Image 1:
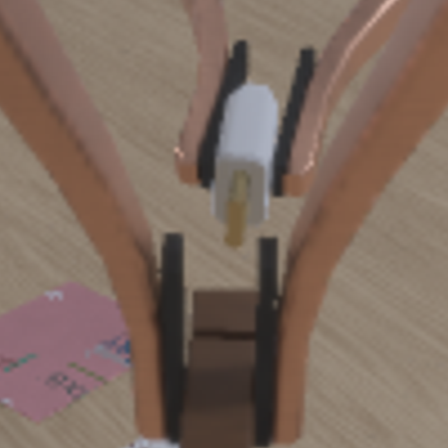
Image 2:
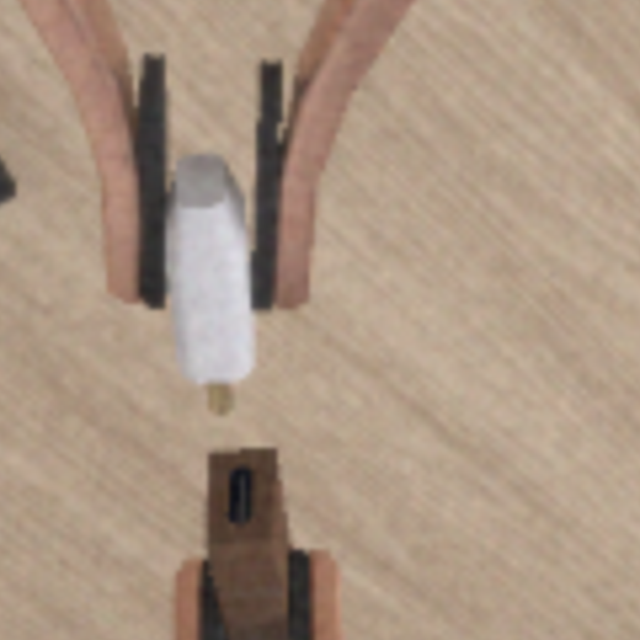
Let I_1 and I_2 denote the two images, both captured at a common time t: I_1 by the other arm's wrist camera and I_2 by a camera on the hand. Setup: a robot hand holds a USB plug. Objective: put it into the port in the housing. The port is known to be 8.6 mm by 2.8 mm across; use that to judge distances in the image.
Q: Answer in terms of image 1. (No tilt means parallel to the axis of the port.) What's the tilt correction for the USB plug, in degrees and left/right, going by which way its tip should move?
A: 4° right
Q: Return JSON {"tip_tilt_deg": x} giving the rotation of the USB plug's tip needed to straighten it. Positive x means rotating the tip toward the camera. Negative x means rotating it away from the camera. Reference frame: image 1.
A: {"tip_tilt_deg": 4}
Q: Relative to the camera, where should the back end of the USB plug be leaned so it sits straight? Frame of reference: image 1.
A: Away from the camera
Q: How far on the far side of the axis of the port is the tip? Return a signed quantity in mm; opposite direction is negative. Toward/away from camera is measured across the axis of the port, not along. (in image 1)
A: -2.5
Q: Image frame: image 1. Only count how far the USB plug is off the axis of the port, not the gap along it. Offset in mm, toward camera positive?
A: 2.5 mm
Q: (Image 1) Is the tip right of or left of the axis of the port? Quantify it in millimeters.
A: right, 0.4 mm
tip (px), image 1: x=234, y=225
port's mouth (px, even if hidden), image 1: x=225, y=332
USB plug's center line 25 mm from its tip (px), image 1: x=253, y=118
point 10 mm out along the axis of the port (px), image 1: x=228, y=284
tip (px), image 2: x=220, y=386
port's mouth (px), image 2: x=241, y=494
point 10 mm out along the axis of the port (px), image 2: x=229, y=432
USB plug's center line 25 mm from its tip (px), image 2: x=203, y=207
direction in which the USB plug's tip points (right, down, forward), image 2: [0.02, 0.70, 0.71]
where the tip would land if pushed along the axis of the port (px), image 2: x=245, y=511
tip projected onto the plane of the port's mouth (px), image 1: x=229, y=316
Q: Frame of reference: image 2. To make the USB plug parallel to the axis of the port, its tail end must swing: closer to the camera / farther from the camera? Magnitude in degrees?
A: farther, 4°
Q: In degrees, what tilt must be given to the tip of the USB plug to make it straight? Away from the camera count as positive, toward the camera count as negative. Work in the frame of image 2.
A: -4°
